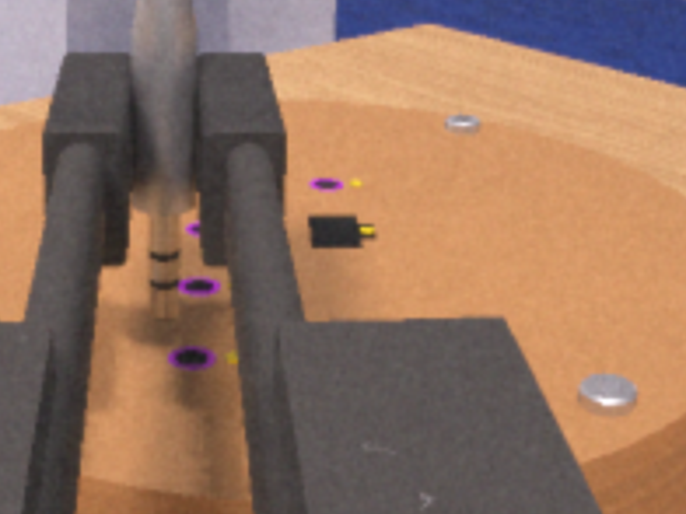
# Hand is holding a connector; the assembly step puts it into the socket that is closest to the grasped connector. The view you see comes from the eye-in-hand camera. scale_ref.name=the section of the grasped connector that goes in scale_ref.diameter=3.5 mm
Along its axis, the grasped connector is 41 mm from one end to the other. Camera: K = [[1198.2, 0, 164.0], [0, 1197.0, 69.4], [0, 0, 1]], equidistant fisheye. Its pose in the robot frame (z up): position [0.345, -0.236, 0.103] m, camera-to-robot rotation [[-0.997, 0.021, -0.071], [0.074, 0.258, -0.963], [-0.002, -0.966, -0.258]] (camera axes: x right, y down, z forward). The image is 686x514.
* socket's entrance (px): (192, 358)

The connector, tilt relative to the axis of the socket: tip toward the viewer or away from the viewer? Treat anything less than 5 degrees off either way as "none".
none
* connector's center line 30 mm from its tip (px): (164, 65)

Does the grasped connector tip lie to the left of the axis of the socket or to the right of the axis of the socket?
left

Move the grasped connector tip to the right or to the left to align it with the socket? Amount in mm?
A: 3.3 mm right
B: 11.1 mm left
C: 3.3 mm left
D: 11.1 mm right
A

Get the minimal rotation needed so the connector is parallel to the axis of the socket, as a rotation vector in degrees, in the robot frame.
[0, 0, 0]

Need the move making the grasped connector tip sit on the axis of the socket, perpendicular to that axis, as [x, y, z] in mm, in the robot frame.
[-2.9, 4.0, 0.0]
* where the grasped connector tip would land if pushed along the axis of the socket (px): (163, 343)
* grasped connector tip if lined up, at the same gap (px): (192, 330)

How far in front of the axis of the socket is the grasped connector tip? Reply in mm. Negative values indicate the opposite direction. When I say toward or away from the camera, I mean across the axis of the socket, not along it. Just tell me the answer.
-3.7

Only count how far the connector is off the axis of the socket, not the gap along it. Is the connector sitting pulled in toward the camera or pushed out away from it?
Pushed out away from the camera, 3.7 mm.
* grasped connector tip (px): (163, 316)

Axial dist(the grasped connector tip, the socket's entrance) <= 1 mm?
no

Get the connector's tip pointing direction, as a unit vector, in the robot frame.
[0.00, 0.01, -1.00]
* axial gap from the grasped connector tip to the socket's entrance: 3.6 mm
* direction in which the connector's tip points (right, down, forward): [0.00, 0.97, 0.25]
